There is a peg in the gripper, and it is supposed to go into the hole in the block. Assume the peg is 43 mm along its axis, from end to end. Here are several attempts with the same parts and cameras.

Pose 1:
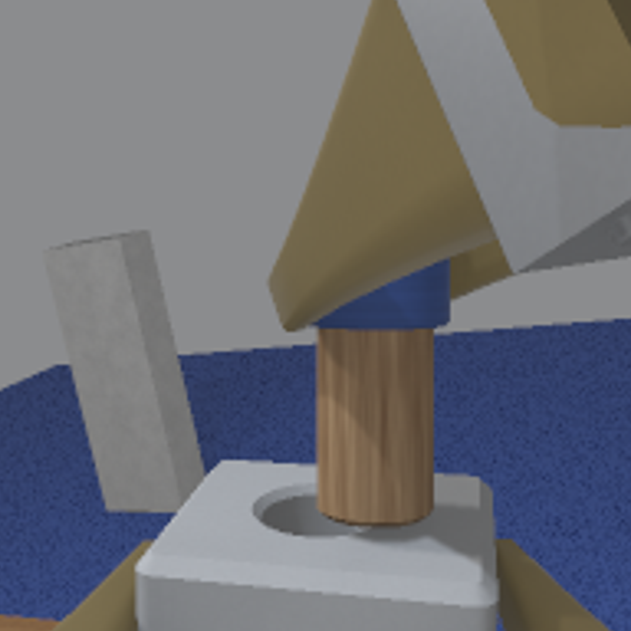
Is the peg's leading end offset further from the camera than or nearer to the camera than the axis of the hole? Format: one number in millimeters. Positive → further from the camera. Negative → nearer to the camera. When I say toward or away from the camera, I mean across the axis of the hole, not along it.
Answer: -3.7
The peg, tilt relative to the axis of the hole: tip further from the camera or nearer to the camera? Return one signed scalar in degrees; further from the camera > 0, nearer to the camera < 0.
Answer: -8
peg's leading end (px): [374, 513]
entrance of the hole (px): [319, 508]
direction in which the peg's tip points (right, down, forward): [0.00, 1.00, 0.04]

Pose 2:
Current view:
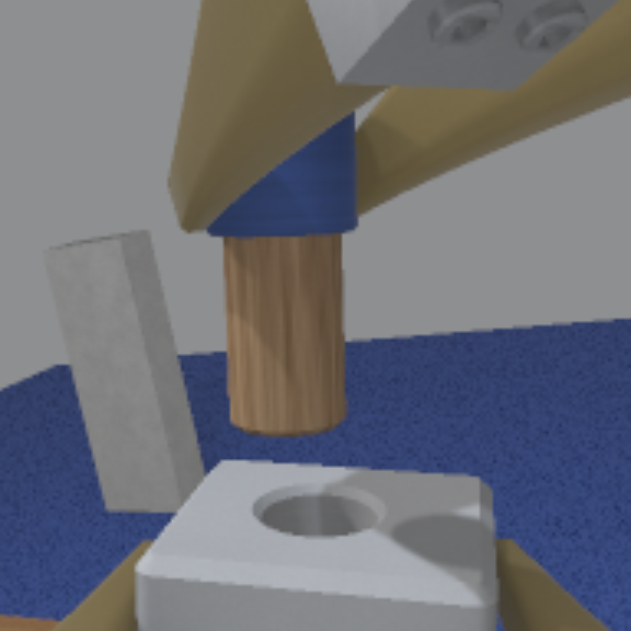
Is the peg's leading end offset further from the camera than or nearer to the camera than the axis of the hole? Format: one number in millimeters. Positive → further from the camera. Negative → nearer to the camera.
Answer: -3.1
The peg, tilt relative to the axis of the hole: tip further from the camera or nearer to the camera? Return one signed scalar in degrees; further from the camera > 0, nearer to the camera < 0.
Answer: -3
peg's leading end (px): [288, 423]
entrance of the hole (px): [319, 508]
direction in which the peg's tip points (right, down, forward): [0.03, 0.99, 0.12]

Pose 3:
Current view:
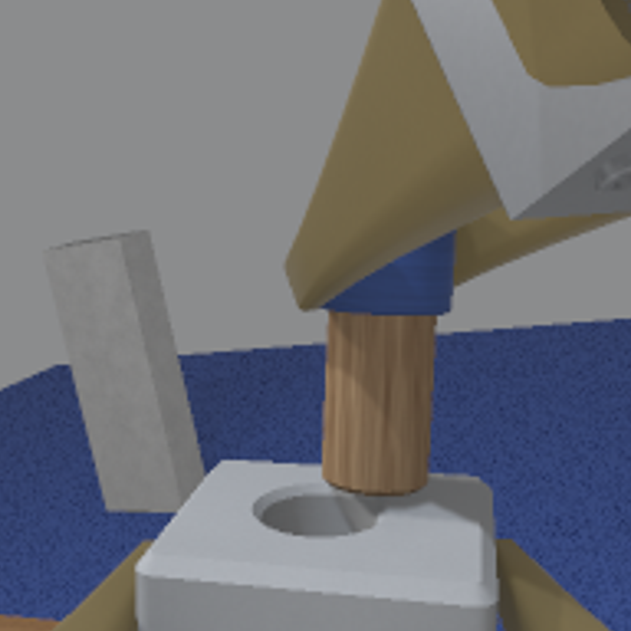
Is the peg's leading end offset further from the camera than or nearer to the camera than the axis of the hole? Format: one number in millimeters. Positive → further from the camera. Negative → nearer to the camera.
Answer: +7.0
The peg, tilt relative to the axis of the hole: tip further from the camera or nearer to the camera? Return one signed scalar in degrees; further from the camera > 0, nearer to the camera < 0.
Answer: -6
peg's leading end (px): [374, 482]
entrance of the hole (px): [319, 508]
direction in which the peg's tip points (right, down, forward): [-0.04, 1.00, 0.07]

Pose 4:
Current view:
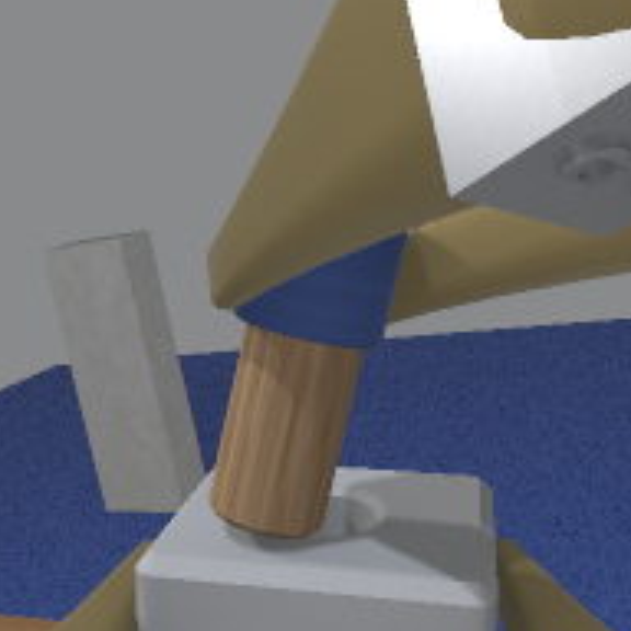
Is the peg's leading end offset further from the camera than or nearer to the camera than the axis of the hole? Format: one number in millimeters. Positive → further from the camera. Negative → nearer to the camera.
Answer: -7.0
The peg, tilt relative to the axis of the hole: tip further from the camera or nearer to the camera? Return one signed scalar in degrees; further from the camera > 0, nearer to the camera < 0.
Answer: -4
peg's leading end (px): [264, 516]
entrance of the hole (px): [319, 508]
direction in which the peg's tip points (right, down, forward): [-0.22, 0.97, 0.10]

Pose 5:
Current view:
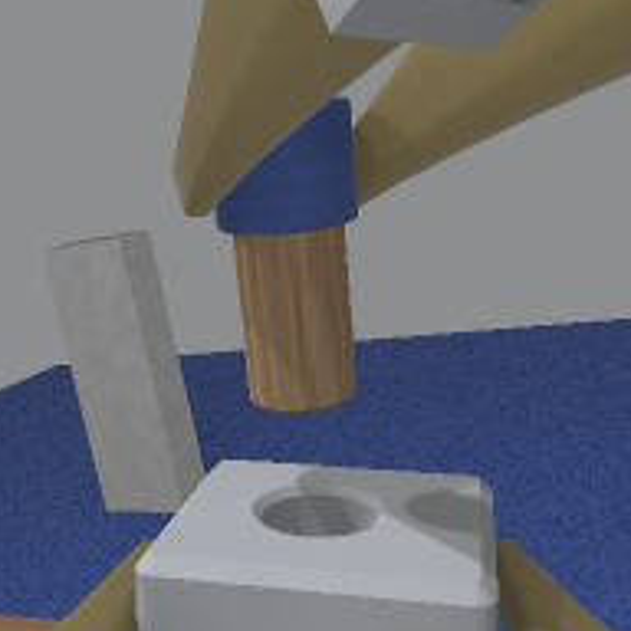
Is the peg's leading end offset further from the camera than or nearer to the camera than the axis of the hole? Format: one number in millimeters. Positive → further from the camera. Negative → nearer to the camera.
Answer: +7.0
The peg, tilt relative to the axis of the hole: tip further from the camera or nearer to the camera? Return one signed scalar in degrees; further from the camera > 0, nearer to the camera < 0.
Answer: +4
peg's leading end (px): [303, 397]
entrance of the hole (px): [319, 508]
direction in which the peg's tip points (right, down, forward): [0.09, 0.97, 0.23]

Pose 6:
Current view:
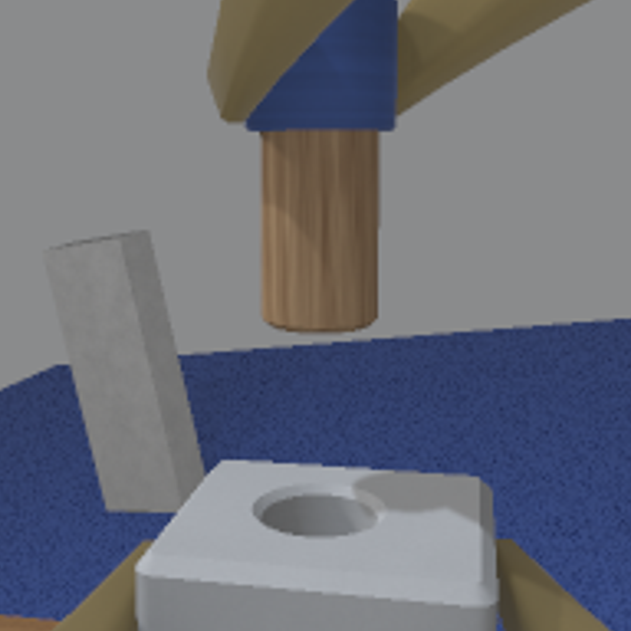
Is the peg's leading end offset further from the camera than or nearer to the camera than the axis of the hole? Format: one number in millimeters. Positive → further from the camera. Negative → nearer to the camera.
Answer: 0.0
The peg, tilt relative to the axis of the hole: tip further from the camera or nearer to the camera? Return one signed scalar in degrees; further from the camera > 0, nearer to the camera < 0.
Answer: 0
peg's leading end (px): [319, 323]
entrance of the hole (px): [319, 508]
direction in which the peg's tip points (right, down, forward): [0.00, 0.99, 0.17]
